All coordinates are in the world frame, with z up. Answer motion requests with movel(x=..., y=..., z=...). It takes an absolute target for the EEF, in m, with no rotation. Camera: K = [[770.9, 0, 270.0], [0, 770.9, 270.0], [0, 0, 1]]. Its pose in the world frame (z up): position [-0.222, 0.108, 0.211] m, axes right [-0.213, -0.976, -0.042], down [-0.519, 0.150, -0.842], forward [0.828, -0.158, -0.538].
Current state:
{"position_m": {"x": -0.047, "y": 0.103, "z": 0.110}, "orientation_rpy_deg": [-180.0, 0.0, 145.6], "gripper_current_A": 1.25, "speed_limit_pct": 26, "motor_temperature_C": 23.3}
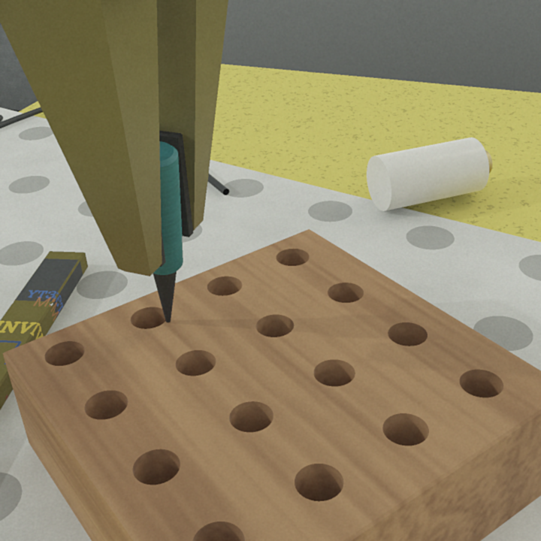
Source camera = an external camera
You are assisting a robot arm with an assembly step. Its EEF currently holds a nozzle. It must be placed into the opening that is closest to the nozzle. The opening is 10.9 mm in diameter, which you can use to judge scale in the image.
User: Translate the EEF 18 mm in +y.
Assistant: movel(x=-0.047, y=0.121, z=0.110)
